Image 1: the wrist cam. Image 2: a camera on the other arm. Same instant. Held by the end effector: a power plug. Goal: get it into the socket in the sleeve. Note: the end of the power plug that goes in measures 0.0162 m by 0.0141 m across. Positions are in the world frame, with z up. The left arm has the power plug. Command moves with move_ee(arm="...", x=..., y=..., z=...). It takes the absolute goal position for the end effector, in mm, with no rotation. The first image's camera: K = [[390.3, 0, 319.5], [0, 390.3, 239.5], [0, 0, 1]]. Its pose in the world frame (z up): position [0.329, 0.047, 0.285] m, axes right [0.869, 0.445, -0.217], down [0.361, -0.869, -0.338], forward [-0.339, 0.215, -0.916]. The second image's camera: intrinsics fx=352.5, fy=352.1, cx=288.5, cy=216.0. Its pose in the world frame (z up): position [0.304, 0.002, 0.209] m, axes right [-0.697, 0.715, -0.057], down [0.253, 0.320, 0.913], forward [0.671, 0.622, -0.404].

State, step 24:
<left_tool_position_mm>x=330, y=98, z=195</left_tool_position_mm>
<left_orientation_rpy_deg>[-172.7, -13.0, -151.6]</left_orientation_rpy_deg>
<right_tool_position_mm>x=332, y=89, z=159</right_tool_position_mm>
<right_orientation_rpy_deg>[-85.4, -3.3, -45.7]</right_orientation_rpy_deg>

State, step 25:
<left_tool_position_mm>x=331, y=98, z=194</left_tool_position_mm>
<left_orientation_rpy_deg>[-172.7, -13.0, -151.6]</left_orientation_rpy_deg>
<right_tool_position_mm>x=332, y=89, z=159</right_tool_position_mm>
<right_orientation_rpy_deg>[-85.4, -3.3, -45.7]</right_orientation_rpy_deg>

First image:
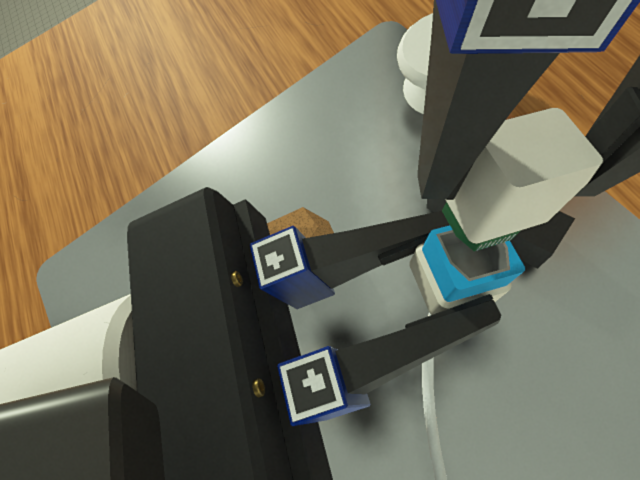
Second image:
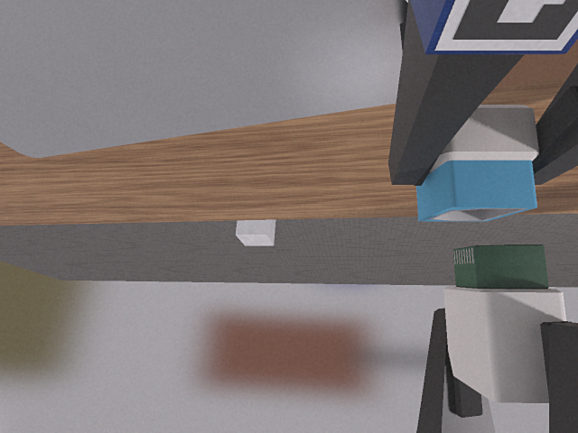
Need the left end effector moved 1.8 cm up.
move_ee(arm="left", x=331, y=98, z=212)

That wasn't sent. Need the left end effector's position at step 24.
x=330, y=98, z=195

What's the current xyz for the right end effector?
x=332, y=89, z=159
